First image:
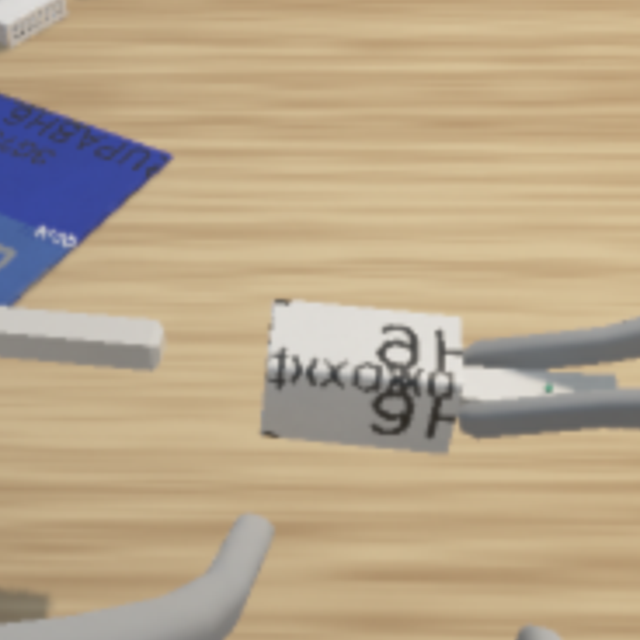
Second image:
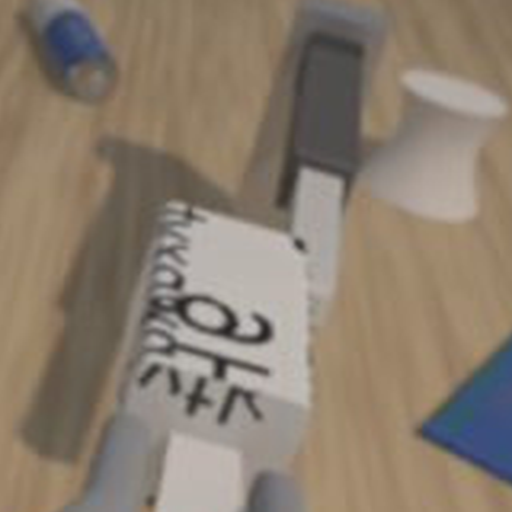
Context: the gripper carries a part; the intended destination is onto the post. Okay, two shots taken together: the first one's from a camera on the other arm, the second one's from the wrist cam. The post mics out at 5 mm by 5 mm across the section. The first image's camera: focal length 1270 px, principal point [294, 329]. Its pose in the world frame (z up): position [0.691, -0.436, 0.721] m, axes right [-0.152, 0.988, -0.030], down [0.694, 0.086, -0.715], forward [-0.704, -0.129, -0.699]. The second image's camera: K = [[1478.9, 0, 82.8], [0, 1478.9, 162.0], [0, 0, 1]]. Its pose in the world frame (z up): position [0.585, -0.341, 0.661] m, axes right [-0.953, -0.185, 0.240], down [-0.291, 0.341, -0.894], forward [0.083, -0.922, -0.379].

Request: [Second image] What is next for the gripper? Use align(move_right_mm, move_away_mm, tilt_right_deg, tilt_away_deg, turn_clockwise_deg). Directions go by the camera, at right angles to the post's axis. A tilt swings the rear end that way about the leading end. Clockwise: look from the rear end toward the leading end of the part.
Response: align(8.4, 9.0, -4, -7, -2)
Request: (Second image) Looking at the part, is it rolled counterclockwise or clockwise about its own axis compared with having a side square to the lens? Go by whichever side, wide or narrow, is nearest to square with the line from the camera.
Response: clockwise
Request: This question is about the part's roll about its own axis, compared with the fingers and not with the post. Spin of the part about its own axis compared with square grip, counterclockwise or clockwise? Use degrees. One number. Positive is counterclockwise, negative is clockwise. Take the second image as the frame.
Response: 2
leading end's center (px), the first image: [266, 367]
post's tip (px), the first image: [162, 346]
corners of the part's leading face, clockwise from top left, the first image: [273, 295], [266, 367], [259, 439], [265, 367]
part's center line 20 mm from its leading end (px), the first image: [423, 382]
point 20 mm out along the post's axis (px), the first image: [305, 359]
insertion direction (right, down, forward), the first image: [-0.99, -0.09, 0.13]
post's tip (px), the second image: [303, 306]
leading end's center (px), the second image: [216, 279]
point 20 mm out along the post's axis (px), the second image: [292, 405]
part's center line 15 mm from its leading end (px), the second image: [208, 380]
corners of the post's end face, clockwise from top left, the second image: [293, 289], [322, 298], [313, 324], [284, 315]
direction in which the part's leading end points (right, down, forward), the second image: [0.12, -0.46, 0.88]
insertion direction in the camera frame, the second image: [0.18, -0.34, 0.92]
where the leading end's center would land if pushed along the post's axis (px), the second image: [233, 210]
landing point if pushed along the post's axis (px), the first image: [139, 355]
